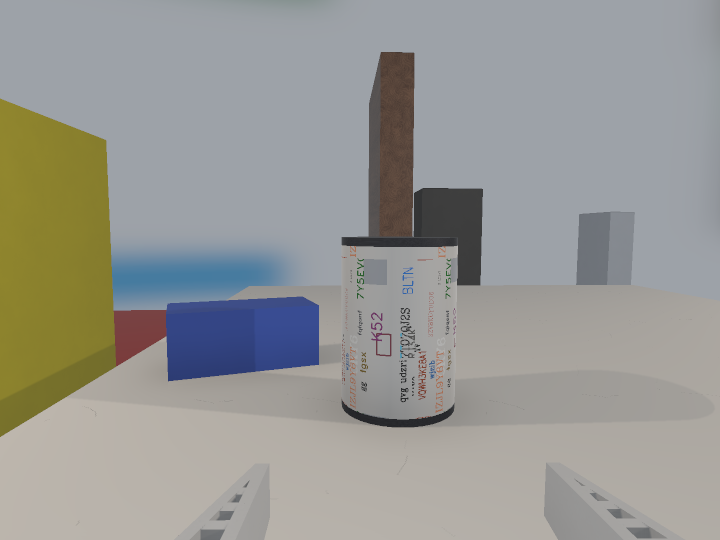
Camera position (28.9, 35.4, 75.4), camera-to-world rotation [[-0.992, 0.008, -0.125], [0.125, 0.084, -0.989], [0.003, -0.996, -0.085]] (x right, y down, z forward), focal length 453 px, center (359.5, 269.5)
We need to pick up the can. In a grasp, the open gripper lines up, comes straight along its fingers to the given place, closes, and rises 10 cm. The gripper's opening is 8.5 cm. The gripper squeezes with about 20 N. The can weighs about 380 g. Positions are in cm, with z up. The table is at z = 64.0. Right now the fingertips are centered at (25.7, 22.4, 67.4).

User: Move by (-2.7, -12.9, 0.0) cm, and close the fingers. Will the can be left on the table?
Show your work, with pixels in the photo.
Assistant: Open fingertips: (330, 365) and (472, 365)
Their height above the table: 3.4 cm
Way in: clear.
The fingers overlap it by 1.0 cm from their tips.
They meet a corner or a slope.
That's too steep for friction to hold.
Answer: Yes
